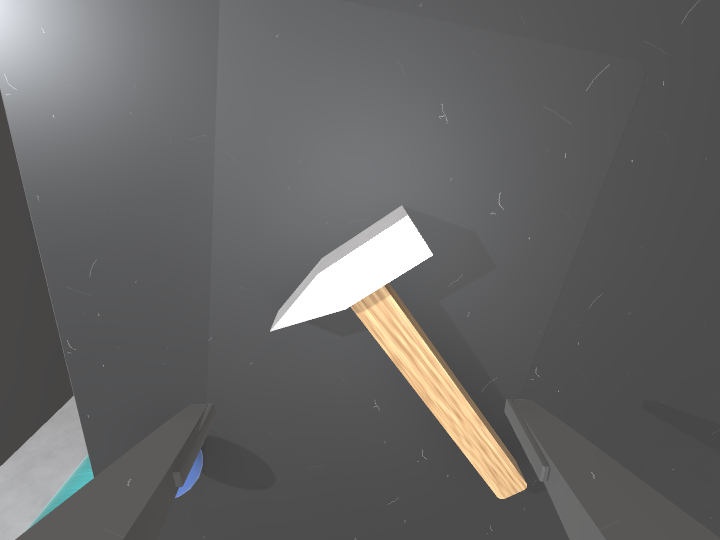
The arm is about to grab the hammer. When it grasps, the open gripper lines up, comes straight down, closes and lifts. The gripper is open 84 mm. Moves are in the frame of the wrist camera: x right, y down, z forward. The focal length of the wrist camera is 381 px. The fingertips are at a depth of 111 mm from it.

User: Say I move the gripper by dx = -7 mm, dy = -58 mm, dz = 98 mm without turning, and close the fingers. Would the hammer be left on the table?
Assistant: Yes.

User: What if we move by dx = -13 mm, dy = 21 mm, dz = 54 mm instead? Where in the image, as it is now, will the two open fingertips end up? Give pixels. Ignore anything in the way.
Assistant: (233, 411) and (427, 409)

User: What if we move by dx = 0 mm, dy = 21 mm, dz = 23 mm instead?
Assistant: (241, 445) and (479, 441)
